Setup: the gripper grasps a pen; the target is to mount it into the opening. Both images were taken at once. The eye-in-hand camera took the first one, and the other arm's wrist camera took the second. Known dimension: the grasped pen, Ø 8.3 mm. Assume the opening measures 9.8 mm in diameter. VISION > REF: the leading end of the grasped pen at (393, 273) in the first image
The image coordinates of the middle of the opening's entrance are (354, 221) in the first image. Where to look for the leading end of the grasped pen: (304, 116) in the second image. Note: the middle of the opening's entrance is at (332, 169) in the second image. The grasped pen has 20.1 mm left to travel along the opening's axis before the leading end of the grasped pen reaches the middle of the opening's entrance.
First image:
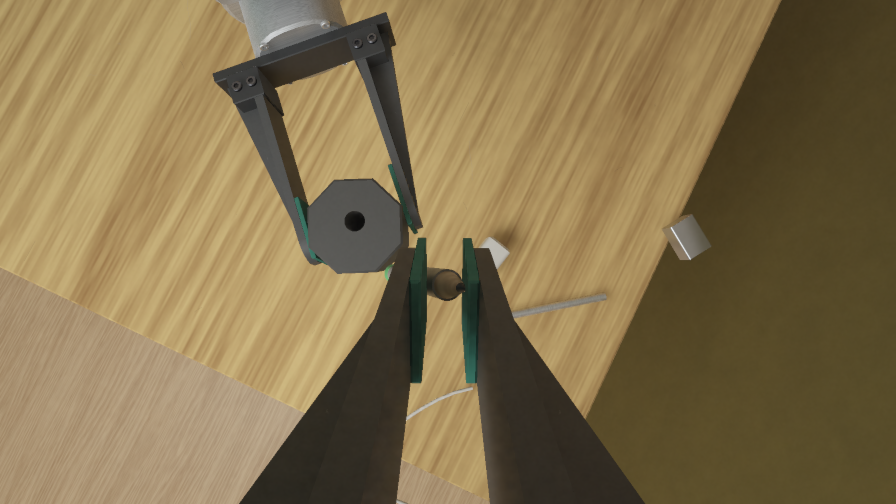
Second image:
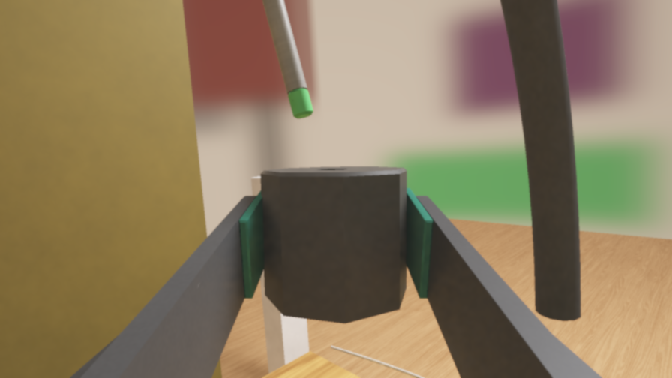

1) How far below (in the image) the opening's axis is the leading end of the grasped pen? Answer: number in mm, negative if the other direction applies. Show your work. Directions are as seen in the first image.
Leading end at (393, 273), opening at (354, 221)
Gap along the axis ≈ 20.1 mm
Pushed straight in, it lands at (398, 272)
Its miss has a component of 51.0 px toward the bottom of the picture
Scale that way ≈ 2.11 px/mm
Offset = 51.0 / 2.11 = 24.2 mm
Answer: 24.2
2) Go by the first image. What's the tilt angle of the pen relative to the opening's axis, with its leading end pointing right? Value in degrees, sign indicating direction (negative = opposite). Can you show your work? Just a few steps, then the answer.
Leading end at (393, 273)
50 mm back along its center line: (417, 278)
If it were straight, that would be at (377, 278)
The difference has a component of 38.7 px right
At about 3.01 px/mm, that's 38.7 / 3.01 = 12.9 mm
Its back end leans asin(12.9 / 50) = 15° that way, so its leading end points left
Answer: -15
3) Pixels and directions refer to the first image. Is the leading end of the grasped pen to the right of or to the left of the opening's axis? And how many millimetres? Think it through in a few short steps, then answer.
Leading end at (393, 273), opening at (354, 221)
Gap along the axis ≈ 20.1 mm
Pushed straight in, it lands at (398, 272)
Its miss has a component of 43.4 px right
Scale that way ≈ 2.11 px/mm
Offset = 43.4 / 2.11 = 20.6 mm
Answer: Right, 20.6 mm
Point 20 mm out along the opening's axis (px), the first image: (346, 217)
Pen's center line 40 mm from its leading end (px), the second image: (278, 19)
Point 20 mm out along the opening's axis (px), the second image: (331, 106)
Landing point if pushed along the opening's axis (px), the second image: (305, 166)
